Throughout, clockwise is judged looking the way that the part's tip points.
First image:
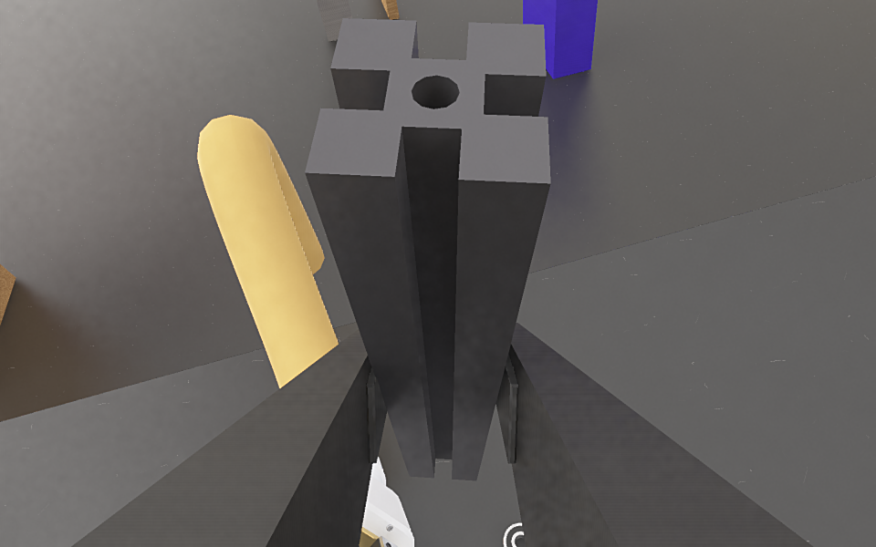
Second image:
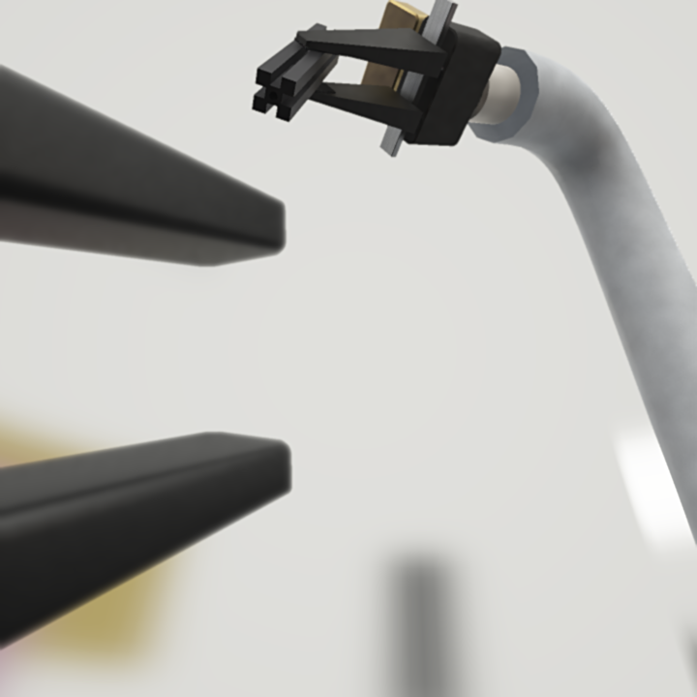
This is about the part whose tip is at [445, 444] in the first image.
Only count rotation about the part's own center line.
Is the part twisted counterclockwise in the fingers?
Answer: No
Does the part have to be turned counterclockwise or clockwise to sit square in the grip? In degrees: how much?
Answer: 4° counterclockwise
